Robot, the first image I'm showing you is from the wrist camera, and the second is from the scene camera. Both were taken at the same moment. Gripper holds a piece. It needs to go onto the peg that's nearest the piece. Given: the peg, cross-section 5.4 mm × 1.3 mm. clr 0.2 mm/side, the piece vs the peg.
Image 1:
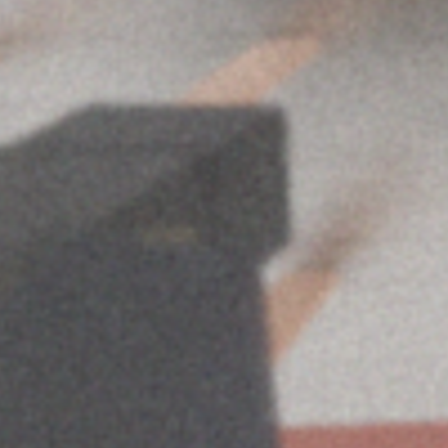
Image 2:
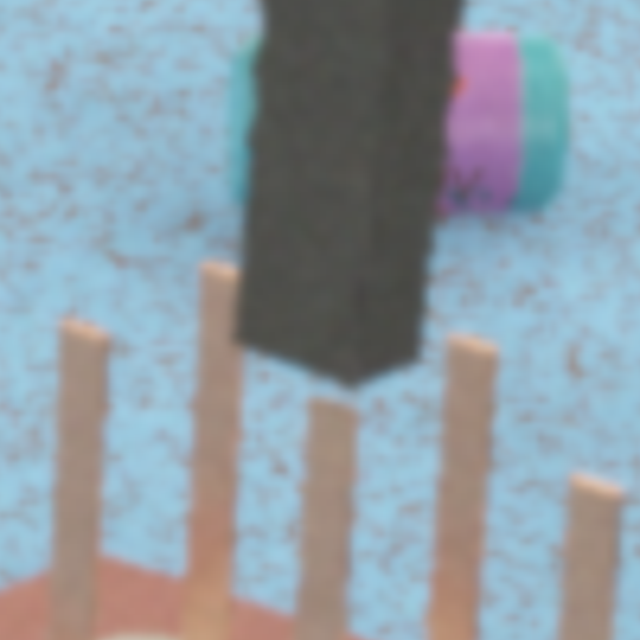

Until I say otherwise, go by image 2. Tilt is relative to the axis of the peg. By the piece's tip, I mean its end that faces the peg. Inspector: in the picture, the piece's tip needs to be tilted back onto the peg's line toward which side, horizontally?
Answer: Right

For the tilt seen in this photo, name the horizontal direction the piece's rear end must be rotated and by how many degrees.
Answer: Left, 2°

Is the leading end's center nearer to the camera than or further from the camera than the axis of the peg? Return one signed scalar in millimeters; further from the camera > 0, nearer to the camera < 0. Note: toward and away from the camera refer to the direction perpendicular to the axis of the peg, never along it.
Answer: 3

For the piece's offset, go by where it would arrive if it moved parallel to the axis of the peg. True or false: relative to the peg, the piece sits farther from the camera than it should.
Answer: True

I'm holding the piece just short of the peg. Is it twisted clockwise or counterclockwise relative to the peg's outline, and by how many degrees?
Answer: Clockwise, 2 degrees.

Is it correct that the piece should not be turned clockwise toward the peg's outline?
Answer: Yes

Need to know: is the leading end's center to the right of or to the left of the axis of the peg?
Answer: left

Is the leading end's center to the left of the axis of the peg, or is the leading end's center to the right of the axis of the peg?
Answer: left

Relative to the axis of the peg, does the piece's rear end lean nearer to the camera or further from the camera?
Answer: nearer

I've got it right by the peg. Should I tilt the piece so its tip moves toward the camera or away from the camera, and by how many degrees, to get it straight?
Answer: Tip toward the camera, 2°
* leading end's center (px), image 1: x=189, y=175
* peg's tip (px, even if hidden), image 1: x=161, y=141
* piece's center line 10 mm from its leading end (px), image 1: x=145, y=204
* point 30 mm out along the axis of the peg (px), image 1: x=36, y=233
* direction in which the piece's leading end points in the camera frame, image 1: [0.03, -0.26, 0.97]
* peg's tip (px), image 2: x=334, y=401
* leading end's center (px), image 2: x=326, y=354
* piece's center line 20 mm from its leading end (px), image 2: x=348, y=140
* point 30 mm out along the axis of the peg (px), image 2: x=354, y=74
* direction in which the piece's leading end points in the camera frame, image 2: [-0.02, 0.87, 0.49]
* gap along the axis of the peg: 3 mm
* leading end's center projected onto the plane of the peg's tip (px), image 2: x=323, y=389
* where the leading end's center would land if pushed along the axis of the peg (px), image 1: x=200, y=165
